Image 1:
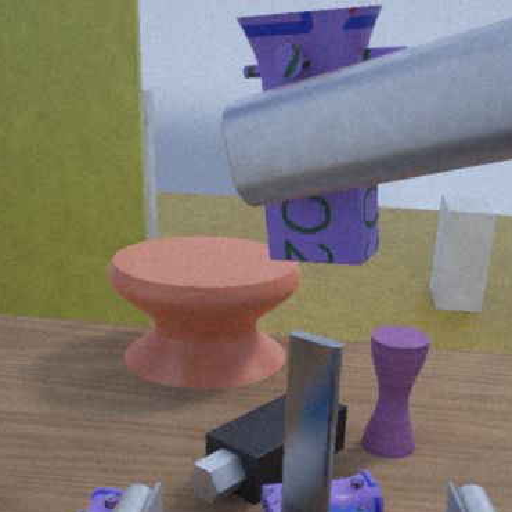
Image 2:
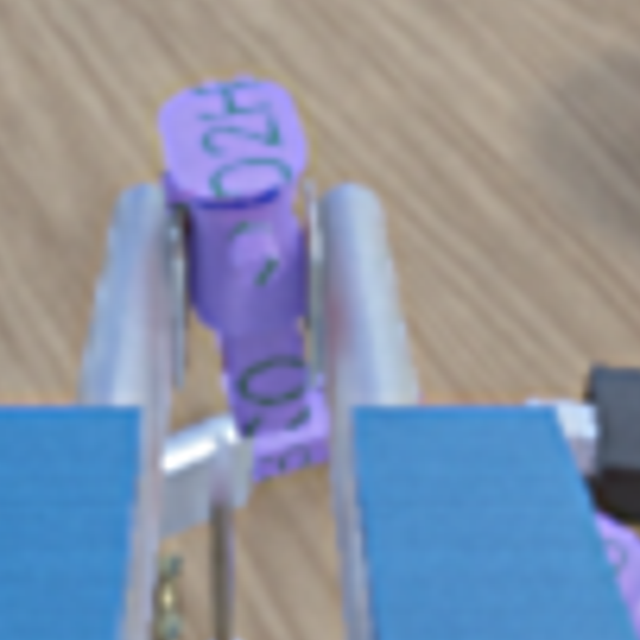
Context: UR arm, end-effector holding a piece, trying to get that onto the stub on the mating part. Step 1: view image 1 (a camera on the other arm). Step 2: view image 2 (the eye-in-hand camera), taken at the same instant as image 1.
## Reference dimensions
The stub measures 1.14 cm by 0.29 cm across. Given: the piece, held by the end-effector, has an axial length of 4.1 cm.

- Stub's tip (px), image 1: (315, 338)
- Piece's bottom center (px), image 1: (324, 254)
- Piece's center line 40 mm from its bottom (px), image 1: (308, 18)
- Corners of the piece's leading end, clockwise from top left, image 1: (268, 260), (290, 244), (380, 248), (362, 266)
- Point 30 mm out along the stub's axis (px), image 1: (326, 176)
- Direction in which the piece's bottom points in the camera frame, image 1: [0.08, 0.89, 0.45]
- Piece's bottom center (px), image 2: (263, 383)
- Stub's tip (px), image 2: (220, 468)
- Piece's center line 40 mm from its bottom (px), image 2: (232, 142)
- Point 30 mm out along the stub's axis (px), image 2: (218, 319)
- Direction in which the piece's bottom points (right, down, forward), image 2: [0.10, 0.87, 0.48]
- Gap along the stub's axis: 15 mm
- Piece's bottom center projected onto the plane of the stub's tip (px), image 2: (262, 451)
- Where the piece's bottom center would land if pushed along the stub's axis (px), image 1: (319, 326)

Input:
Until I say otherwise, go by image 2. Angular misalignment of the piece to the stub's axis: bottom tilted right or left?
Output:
Right

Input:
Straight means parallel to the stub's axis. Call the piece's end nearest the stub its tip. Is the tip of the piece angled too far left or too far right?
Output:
Too far right

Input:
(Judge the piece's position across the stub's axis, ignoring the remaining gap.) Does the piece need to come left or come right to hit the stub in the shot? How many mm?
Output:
Left, 6 mm

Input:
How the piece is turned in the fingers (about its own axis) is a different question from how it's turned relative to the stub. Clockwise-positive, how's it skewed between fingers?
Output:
-9°

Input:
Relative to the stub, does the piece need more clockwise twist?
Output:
Yes.

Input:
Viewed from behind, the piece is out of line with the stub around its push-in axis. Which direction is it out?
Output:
Counterclockwise

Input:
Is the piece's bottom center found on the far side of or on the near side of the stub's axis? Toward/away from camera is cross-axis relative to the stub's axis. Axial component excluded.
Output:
Far side

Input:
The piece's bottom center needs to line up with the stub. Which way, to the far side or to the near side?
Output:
Near side

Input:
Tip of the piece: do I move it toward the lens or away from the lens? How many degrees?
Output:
Away from the lens, 5°

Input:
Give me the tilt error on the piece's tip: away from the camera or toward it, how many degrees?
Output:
Toward the camera, 5°
